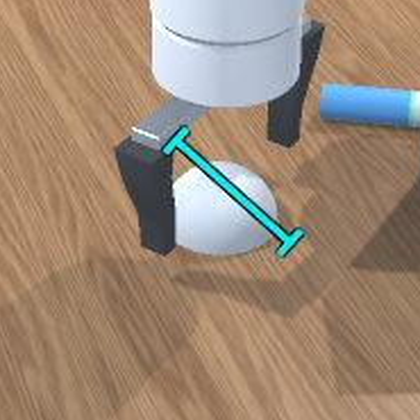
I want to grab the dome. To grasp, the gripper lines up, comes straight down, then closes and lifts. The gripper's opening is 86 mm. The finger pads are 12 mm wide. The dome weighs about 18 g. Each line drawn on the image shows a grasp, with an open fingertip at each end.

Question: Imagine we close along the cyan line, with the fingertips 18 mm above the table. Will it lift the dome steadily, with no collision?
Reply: No.
